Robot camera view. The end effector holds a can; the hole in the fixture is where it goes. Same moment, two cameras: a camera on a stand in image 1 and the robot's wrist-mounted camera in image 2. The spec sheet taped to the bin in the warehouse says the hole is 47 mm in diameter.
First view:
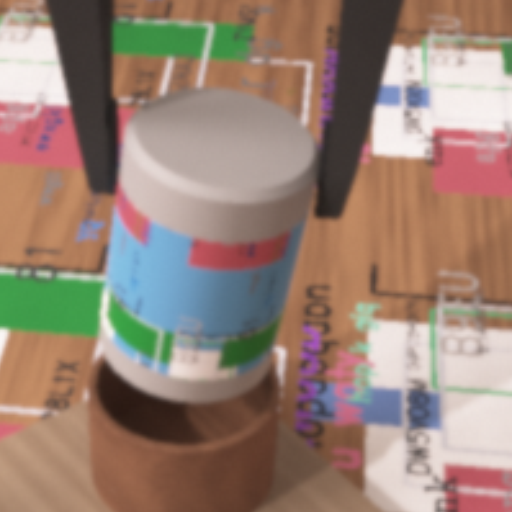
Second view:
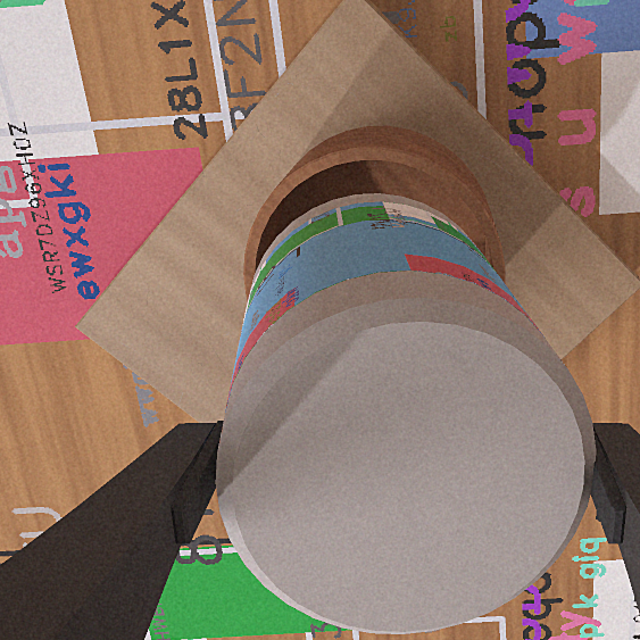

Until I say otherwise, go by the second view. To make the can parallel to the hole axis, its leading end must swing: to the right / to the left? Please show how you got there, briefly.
Leading end at (373, 315)
50 mm back along its center line: (400, 436)
If it were straight, that would be at (351, 440)
The difference has a component of 48.1 px to the right
At about 7.73 px/mm, that's 48.1 / 7.73 = 6.2 mm
Its rear end leans asin(6.2 / 50) = 7° that way, so its leading end points to the left
Answer: right
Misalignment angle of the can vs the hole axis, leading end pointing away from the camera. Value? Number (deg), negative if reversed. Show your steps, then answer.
Leading end at (373, 315)
50 mm back along its center line: (400, 436)
If it were straight, that would be at (351, 440)
The difference has a component of 10.8 px nearer to the camera
At about 6.88 px/mm, that's 10.8 / 6.88 = 1.6 mm
Its rear end leans asin(1.6 / 50) = 2° that way, so its leading end points further from the camera
Answer: 2
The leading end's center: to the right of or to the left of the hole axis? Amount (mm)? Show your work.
Leading end at (373, 315), hole at (374, 282)
Gap along the axis ≈ 14.2 mm
Pushed straight in, it lands at (377, 292)
Its miss has a component of 4.3 px to the right
Scale that way ≈ 5.09 px/mm
Offset = 4.3 / 5.09 = 0.8 mm
Answer: right, 0.8 mm
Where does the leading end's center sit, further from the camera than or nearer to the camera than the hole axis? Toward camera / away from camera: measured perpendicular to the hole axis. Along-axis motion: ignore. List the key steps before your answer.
The second view: leading end at (373, 315), hole at (374, 282)
The first view: leading end at (184, 347), hole at (183, 382)
Let g be the gap along the axis, d the offset away from the second view's camera, and s the offset to the right in the second view
s ≈ 0.8 mm
In the second view it looks 5.9 mm out along the axis: 0.29 g + 0.96 d - 0.01 s = 5.9
In the first view it looks 9.2 mm out along the axis: 0.74 g - 0.62 d - 0.24 s = 9.2
Solving: g = 14.2 mm, d = 1.9 mm
Answer: further
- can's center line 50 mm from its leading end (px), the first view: (215, 186)
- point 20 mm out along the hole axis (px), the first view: (184, 324)
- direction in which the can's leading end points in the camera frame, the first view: [-0.11, 0.71, 0.70]
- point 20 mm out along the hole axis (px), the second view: (368, 315)
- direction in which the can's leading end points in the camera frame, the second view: [-0.13, -0.41, 0.90]
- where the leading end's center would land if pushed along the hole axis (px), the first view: (184, 387)
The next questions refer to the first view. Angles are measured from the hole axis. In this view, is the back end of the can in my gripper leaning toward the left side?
No
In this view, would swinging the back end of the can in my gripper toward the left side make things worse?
No
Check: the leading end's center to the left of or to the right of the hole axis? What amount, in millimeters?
right, 0.1 mm
